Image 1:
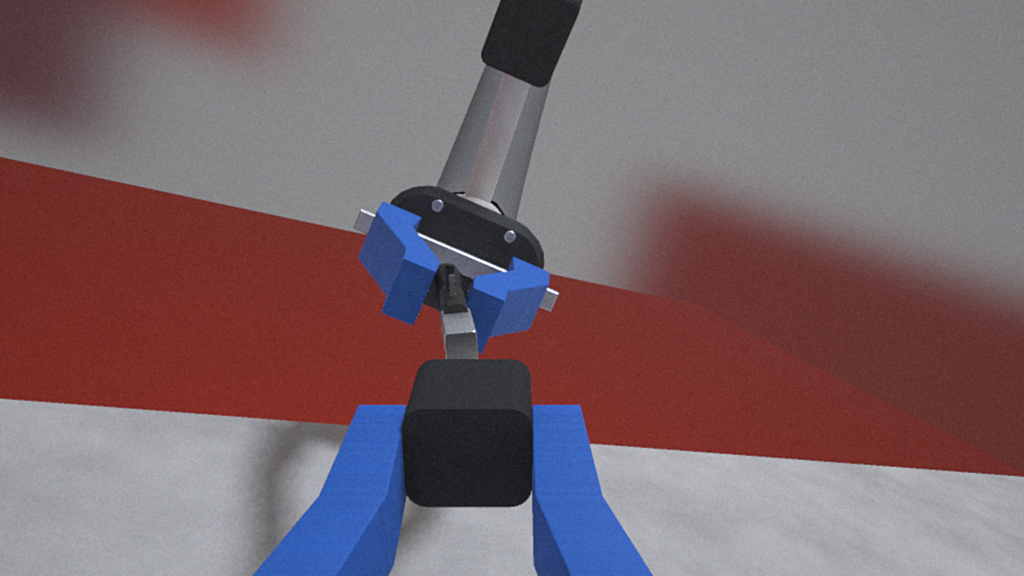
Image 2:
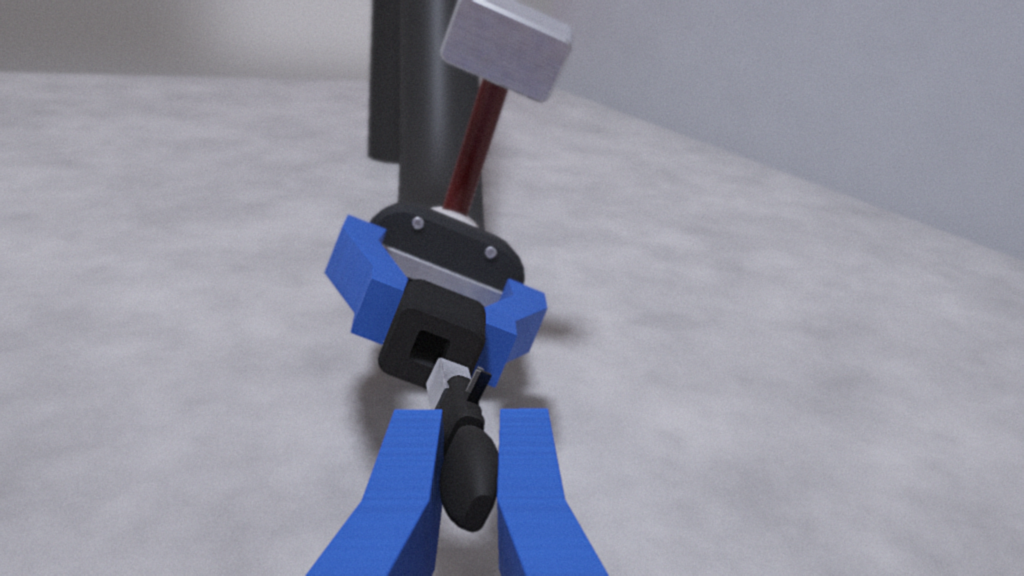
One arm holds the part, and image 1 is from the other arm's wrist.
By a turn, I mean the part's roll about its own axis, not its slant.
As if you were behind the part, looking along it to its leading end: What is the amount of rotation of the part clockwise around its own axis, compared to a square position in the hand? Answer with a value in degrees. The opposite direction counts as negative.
27

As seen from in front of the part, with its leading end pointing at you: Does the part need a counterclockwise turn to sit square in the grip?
No

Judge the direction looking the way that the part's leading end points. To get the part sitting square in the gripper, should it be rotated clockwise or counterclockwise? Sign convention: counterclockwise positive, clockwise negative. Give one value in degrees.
27

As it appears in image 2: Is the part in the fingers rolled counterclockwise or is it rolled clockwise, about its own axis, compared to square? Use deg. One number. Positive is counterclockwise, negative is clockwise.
-27
